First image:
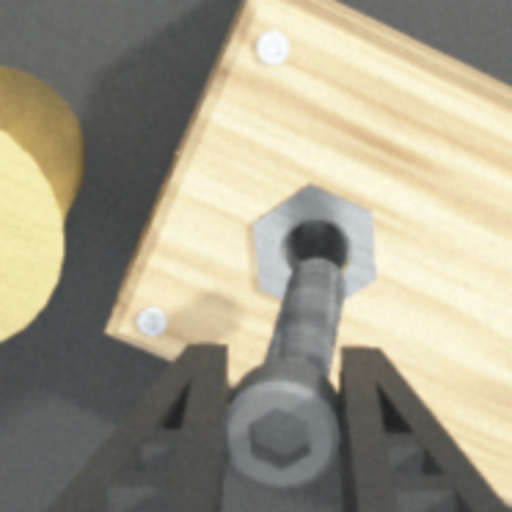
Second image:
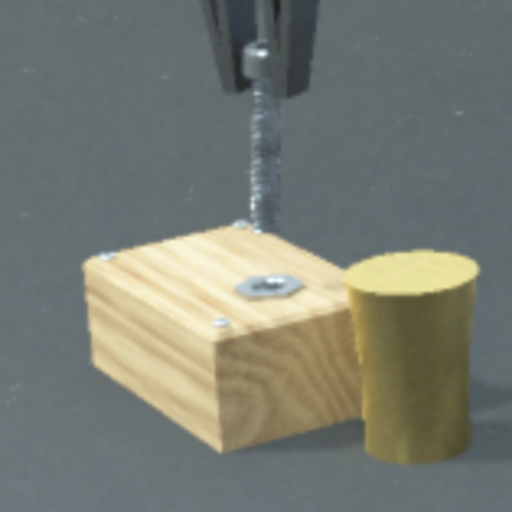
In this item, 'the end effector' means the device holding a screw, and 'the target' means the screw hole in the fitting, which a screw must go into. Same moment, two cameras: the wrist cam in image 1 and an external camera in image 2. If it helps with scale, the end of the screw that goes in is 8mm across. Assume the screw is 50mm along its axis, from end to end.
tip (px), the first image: (317, 285)
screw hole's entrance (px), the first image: (316, 252)
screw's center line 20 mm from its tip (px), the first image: (304, 337)
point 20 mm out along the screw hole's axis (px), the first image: (318, 296)
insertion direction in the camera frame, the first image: [-0.01, -0.44, 0.90]
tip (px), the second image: (265, 230)
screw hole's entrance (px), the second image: (269, 284)
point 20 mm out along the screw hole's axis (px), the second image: (263, 213)
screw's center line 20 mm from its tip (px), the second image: (266, 158)
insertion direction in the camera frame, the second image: [0.11, 0.90, 0.42]
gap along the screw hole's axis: 15.1 mm
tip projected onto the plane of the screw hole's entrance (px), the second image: (269, 284)
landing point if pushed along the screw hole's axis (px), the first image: (315, 252)
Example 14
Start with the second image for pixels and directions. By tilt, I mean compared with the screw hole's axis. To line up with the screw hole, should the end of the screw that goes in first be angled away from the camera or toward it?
toward
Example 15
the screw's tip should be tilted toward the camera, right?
yes
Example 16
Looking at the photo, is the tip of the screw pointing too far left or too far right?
It's pointing too far left.
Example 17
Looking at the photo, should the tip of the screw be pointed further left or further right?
It should be pointed further right.
